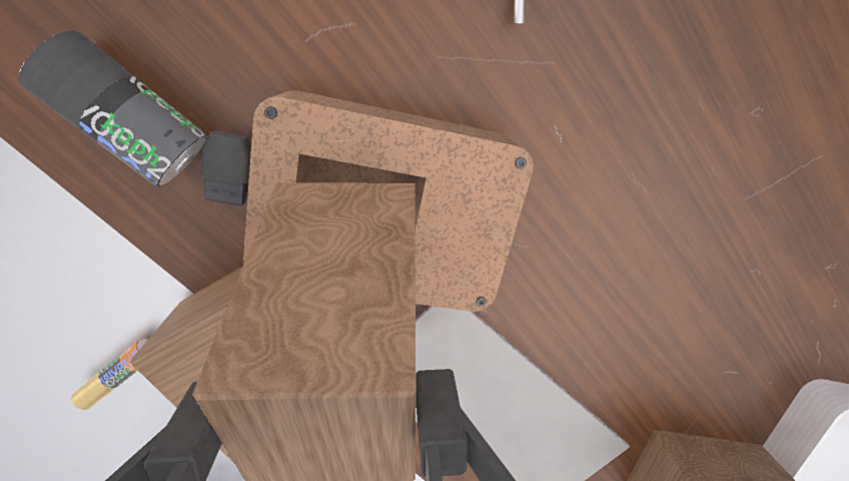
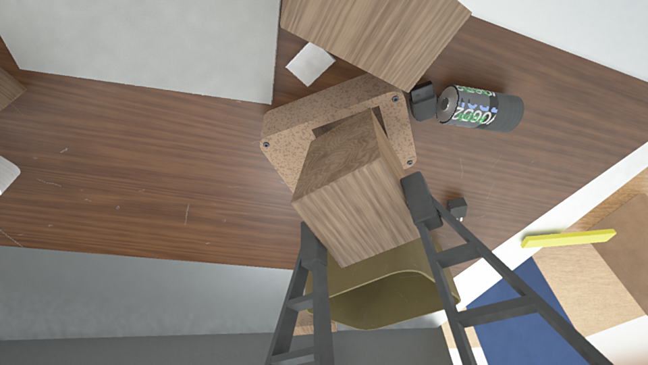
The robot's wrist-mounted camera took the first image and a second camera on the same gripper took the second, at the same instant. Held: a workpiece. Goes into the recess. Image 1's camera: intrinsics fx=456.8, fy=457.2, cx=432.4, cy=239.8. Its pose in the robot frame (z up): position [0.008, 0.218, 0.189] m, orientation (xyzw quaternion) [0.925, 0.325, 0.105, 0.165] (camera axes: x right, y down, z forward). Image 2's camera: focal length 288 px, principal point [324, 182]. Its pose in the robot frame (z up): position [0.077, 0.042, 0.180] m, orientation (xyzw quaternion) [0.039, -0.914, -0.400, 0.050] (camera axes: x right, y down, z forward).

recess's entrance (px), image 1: [354, 225]
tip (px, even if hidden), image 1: [352, 233]
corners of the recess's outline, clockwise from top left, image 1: [298, 153], [426, 177], [403, 287], [286, 269]
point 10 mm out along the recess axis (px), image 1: [352, 234]
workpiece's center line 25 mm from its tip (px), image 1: [344, 286]
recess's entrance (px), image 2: [354, 143]
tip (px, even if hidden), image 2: [356, 152]
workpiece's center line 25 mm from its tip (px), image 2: [357, 169]
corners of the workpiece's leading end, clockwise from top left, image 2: [312, 141], [369, 108], [399, 162], [345, 189]
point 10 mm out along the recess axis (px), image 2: [356, 153]
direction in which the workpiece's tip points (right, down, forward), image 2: [0.08, -0.49, 0.87]
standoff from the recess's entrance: 9 mm
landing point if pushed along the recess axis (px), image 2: [354, 143]
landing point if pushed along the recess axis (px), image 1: [354, 224]
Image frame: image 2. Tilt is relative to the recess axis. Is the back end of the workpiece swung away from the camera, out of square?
No
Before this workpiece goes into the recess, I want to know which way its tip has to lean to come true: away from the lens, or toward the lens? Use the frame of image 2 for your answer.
Toward the lens
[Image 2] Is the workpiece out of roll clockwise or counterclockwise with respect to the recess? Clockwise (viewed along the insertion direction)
counterclockwise
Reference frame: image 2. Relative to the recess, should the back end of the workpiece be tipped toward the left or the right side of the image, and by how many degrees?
Toward the right side, 4 degrees
